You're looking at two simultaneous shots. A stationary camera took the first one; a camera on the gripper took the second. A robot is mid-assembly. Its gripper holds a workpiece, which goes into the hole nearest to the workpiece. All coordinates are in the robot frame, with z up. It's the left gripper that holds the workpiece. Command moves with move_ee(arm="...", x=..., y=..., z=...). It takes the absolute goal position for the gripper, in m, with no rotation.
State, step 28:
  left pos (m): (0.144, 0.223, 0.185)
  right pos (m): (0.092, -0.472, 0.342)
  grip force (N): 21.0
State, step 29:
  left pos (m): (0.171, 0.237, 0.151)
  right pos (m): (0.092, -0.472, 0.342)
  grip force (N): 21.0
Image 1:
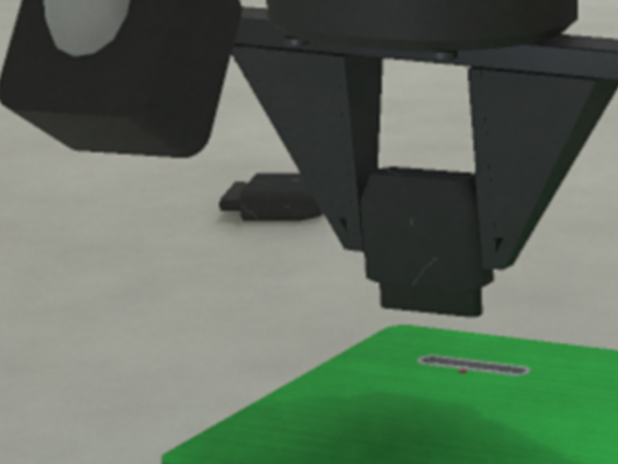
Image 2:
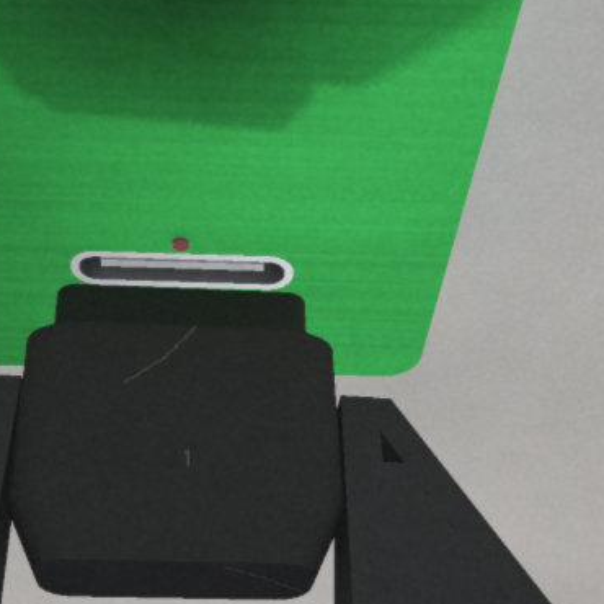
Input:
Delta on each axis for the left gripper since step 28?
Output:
(0.027, 0.014, -0.034)
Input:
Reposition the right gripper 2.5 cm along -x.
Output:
move_ee(arm="right", x=0.067, y=-0.472, z=0.342)
